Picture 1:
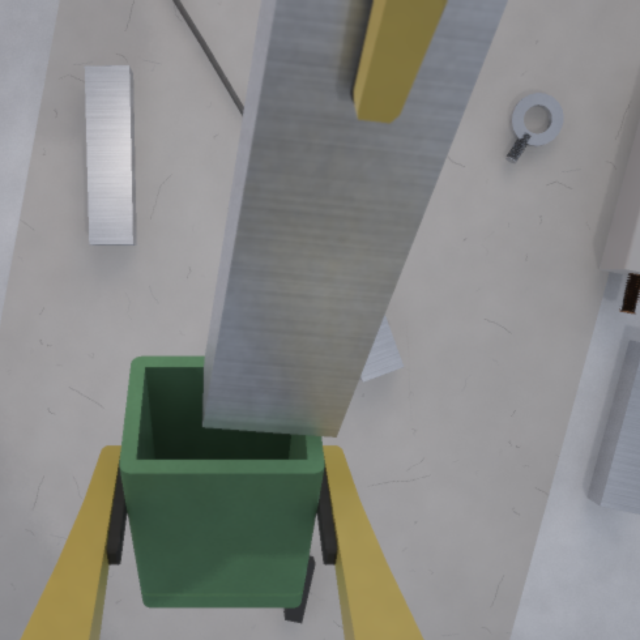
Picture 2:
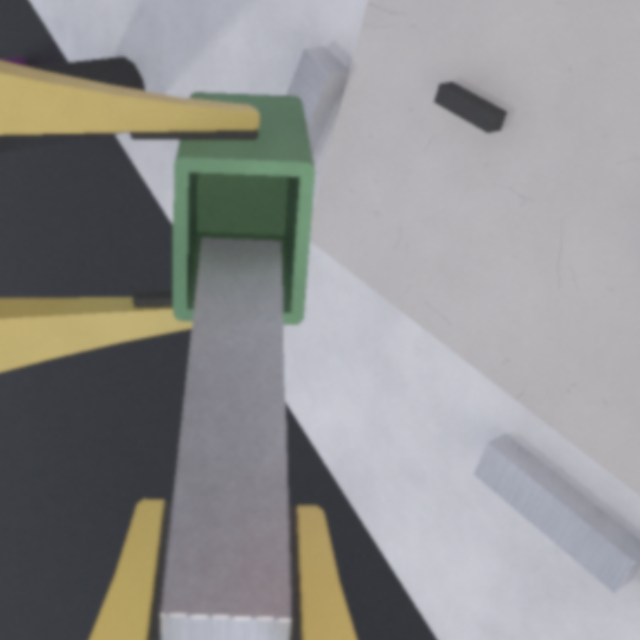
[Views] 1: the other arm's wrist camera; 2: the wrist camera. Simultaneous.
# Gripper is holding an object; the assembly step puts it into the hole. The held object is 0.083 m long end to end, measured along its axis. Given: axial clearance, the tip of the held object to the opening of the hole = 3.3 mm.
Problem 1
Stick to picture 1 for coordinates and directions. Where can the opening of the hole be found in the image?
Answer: [222, 410]

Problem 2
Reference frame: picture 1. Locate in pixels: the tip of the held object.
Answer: [268, 398]

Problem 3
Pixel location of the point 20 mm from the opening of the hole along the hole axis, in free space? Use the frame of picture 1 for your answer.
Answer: [222, 323]

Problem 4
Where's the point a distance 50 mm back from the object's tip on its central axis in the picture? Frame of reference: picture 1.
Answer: [342, 119]

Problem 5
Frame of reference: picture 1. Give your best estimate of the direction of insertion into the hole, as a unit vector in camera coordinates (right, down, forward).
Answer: [0.00, 0.69, 0.72]

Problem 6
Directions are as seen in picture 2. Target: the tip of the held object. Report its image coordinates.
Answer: [239, 290]

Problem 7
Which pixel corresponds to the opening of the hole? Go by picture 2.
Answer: [241, 245]

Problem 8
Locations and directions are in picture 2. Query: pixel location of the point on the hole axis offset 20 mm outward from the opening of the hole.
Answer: [240, 291]

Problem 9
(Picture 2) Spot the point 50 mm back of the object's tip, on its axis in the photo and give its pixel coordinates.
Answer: [231, 477]

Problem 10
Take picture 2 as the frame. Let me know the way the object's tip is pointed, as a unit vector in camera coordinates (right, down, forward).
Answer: [0.02, -0.58, 0.82]

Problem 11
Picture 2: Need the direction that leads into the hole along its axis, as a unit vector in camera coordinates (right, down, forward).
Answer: [0.01, -0.47, 0.88]

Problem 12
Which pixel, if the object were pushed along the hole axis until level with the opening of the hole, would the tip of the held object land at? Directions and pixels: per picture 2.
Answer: [239, 282]

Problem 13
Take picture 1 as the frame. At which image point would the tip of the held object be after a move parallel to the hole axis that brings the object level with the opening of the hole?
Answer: [267, 410]

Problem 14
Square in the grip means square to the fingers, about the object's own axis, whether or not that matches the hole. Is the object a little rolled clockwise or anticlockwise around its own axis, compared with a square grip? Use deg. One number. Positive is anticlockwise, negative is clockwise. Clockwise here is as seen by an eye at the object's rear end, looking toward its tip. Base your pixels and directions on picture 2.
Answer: 0

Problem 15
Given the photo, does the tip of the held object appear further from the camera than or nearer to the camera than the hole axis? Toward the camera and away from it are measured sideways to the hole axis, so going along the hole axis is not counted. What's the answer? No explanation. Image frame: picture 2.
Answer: further

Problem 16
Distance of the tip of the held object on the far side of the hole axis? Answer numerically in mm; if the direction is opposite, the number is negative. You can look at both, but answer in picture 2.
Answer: +7.5

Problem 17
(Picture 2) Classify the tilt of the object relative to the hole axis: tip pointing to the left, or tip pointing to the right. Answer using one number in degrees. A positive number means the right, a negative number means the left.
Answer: +1

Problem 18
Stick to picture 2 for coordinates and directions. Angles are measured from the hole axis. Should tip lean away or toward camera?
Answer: away

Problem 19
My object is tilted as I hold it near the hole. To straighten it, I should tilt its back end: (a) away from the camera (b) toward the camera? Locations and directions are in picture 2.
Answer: b
